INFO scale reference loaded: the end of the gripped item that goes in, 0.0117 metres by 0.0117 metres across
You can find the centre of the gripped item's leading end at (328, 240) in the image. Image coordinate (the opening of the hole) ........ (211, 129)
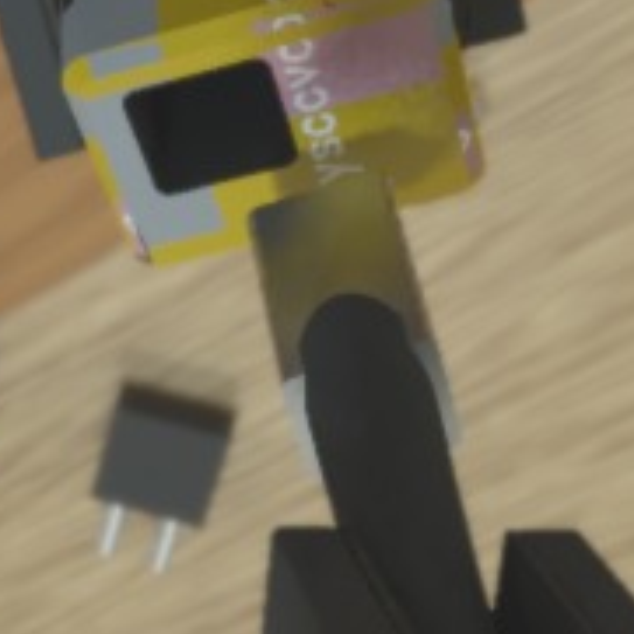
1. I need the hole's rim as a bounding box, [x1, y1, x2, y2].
[117, 53, 302, 199]
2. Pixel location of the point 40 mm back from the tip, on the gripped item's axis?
(419, 596)
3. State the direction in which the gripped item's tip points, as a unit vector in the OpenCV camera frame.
[0.01, -0.72, 0.70]
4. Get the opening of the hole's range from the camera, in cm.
18.3 cm
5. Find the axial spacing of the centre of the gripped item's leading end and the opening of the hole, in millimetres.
8.2 mm
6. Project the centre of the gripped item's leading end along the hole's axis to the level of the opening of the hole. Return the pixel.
(320, 171)
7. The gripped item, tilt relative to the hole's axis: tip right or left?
Left
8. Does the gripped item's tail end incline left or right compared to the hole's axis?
Right
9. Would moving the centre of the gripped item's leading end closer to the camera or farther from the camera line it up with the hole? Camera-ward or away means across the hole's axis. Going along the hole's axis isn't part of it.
Closer
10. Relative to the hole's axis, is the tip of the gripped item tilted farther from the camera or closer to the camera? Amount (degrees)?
Farther, 6.4°
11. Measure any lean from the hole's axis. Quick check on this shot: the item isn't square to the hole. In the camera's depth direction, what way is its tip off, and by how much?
Away from the camera, 6.4°
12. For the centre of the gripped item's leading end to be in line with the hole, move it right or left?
Left
